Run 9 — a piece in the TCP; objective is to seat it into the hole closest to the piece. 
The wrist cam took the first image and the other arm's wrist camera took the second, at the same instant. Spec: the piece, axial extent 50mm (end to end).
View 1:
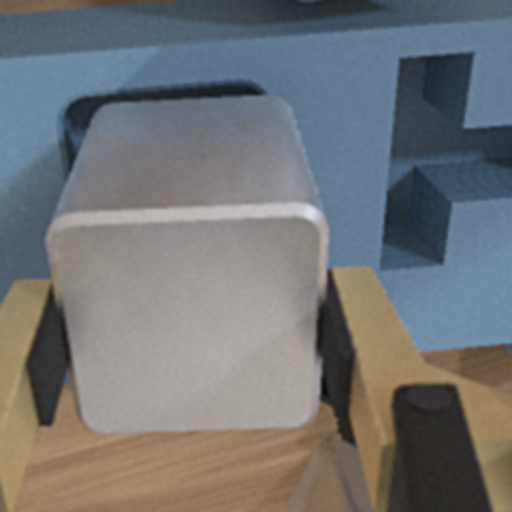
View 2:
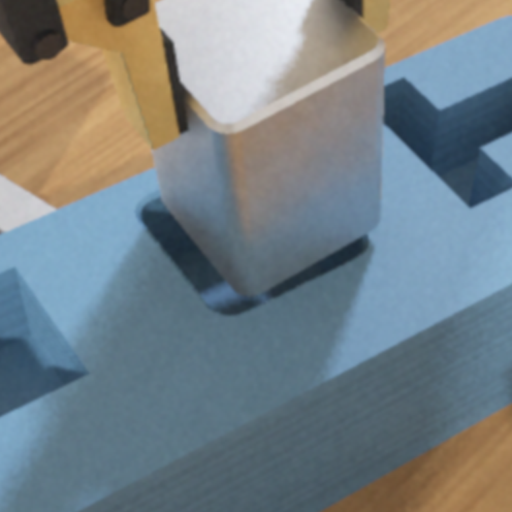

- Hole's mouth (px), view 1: (169, 191)
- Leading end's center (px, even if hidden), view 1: (195, 194)
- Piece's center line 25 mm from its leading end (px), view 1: (193, 253)
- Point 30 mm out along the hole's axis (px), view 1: (182, 257)
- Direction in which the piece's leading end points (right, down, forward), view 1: [0.03, -0.57, 0.82]
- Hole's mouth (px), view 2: (251, 225)
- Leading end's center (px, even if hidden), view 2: (270, 209)
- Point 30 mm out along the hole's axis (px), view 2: (251, 118)
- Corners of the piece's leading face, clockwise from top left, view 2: (162, 196), (292, 127), (381, 223), (246, 299)
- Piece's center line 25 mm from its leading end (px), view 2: (262, 128)
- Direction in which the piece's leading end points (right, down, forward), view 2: [0.07, 0.52, 0.85]
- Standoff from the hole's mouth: 2.3 mm
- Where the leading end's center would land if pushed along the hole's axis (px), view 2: (270, 217)
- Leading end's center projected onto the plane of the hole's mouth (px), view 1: (194, 189)

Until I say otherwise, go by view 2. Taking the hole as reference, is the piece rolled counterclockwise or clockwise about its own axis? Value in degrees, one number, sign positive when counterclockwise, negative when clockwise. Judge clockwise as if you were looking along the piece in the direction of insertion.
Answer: 0

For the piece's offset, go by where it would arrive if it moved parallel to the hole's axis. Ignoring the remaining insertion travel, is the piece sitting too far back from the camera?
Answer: Yes.

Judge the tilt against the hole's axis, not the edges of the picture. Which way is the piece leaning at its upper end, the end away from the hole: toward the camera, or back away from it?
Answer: Toward the camera

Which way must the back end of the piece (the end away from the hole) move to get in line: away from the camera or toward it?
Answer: Away from the camera

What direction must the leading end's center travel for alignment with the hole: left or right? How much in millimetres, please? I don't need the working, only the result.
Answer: 4.0 mm left

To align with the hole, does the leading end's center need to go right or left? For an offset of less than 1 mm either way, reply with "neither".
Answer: Left

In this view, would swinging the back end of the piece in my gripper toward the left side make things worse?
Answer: Yes

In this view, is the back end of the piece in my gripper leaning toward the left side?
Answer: Yes
